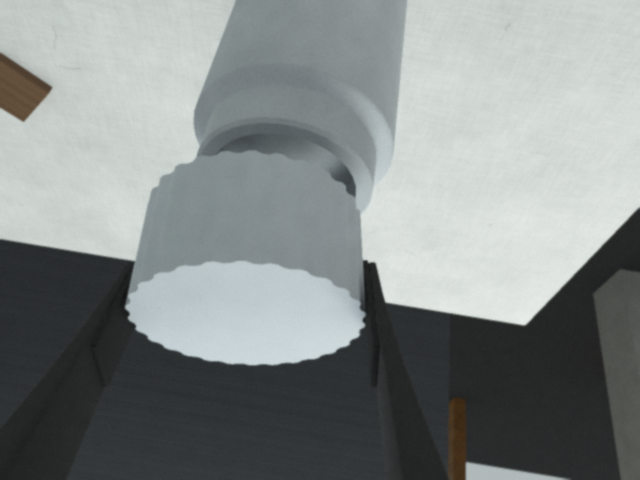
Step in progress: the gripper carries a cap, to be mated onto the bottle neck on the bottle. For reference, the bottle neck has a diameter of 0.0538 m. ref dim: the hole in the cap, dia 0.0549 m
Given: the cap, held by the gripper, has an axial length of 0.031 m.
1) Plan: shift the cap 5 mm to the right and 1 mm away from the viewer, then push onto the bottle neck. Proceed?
Not yet. Swing the cap's rear end 8° to the left, pivoting on its leading end. Then make that move, and guide it straight on.
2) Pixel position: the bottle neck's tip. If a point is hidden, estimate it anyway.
(283, 185)
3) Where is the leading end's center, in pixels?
(255, 222)
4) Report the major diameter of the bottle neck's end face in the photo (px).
173 px
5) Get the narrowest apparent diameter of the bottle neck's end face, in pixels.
106 px
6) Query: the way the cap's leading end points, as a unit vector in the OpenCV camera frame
[0.00, -0.83, 0.55]
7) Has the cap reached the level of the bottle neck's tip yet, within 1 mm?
No
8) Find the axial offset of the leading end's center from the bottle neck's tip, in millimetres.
16 mm
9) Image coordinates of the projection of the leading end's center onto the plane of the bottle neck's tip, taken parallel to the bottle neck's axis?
(266, 180)
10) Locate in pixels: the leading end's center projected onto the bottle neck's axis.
(273, 228)
